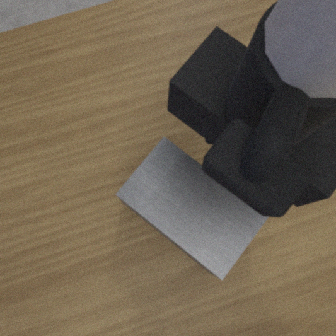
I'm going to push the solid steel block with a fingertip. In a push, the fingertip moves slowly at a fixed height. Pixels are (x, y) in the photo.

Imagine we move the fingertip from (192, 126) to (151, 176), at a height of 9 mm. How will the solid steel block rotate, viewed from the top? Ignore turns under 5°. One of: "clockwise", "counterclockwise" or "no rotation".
counterclockwise
